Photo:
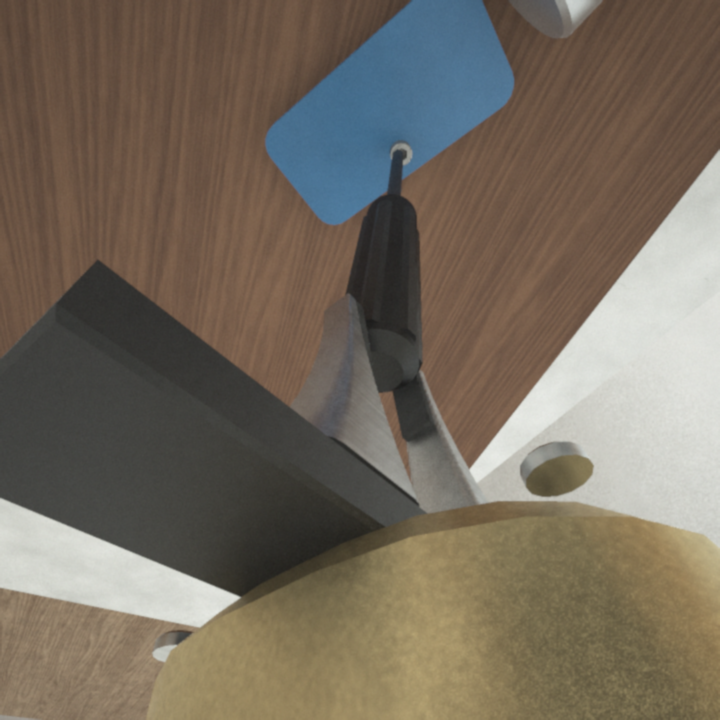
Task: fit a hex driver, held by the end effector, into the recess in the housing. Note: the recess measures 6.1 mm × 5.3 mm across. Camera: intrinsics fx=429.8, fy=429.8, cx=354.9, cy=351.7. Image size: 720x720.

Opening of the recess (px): (401, 154)
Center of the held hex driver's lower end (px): (397, 154)
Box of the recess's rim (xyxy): [395, 148, 407, 161]
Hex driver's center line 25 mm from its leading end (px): (396, 171)
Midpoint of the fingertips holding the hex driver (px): (376, 342)
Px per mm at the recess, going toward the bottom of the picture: 2.2
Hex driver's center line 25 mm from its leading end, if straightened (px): (403, 169)
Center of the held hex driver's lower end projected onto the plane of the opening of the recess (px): (396, 151)
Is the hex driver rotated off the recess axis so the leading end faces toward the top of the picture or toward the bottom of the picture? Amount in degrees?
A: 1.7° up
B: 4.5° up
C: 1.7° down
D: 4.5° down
A
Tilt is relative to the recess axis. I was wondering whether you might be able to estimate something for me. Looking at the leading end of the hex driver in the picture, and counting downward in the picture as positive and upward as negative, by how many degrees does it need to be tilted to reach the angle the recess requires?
+1.7°
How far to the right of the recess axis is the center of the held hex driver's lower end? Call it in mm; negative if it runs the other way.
-2
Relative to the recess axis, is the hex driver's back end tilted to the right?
No
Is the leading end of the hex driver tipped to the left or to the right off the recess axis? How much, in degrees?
6.6° right
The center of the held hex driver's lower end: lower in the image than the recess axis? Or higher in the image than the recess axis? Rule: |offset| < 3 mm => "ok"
ok
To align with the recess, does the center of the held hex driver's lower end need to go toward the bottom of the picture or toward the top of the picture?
Down
